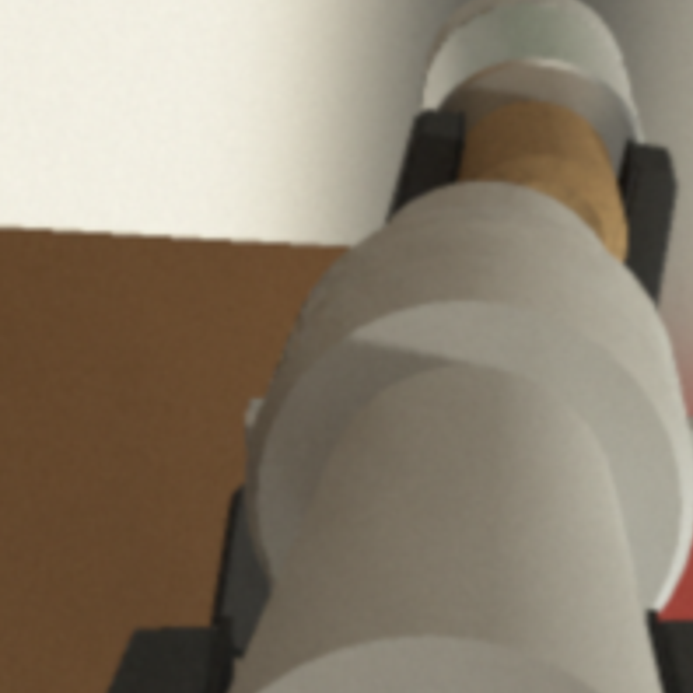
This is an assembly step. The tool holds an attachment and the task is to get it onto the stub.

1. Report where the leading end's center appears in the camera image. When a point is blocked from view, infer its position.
[485, 314]
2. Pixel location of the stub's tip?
[539, 245]
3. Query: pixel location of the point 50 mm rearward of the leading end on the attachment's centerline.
[464, 547]
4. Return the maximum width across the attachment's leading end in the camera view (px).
273 px
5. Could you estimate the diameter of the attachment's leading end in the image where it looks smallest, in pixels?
262 px
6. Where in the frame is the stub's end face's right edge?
[605, 241]
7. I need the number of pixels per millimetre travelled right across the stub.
11.0
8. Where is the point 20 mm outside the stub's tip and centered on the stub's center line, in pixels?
[547, 319]
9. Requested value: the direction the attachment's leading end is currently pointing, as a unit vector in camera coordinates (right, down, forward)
[0.07, -0.20, 0.98]
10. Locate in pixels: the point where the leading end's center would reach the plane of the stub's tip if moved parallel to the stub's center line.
[484, 220]
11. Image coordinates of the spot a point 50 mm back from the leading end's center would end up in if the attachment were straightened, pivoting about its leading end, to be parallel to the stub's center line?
[491, 604]
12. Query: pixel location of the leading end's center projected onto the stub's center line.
[549, 343]
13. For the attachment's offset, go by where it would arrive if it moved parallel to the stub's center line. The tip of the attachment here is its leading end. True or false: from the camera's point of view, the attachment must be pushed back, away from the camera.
True
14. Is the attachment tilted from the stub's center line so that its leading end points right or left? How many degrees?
right, 1.5°
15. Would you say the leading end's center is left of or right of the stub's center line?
left
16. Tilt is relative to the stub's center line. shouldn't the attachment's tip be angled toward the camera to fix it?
yes
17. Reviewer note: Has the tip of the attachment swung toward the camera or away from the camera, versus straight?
The tip has swung 4.0° away from the camera.
